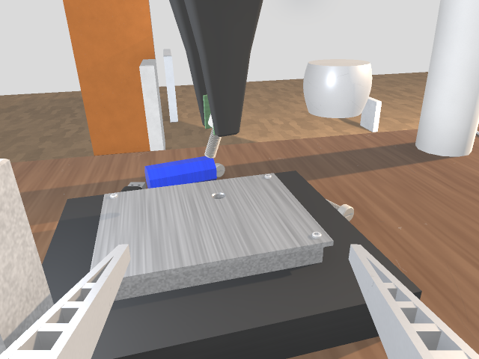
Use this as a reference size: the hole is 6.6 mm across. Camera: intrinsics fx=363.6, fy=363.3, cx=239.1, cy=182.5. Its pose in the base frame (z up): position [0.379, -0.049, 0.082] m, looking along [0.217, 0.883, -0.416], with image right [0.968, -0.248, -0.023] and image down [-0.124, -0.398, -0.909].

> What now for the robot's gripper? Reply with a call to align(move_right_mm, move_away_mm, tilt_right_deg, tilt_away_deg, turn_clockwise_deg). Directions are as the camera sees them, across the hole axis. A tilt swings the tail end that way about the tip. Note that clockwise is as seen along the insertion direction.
align(3.5, 1.6, -19, 7, 0)
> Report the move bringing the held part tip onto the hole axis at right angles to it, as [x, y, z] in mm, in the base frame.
[3.8, 0.9, 0.0]
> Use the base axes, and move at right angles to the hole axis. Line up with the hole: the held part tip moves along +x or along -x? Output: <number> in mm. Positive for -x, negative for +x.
-4
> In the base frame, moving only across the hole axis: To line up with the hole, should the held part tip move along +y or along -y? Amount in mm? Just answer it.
+y, 1 mm
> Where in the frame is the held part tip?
[209, 155]
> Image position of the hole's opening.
[218, 195]
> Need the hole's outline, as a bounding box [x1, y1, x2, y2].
[212, 193, 224, 198]
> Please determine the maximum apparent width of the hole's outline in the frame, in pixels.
12 px
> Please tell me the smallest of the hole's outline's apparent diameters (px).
5 px
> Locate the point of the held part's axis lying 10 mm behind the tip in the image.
[214, 138]
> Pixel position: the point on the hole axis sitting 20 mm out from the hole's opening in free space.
[216, 162]
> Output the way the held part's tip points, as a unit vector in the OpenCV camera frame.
[-0.30, 0.82, 0.48]
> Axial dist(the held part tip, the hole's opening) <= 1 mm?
no
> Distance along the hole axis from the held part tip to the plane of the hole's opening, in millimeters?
24 mm
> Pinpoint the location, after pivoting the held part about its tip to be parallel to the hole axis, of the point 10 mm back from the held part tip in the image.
[208, 137]
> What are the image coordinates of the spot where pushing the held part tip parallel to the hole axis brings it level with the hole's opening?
[212, 197]
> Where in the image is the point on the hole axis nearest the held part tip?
[216, 154]
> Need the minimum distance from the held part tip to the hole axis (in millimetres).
4 mm
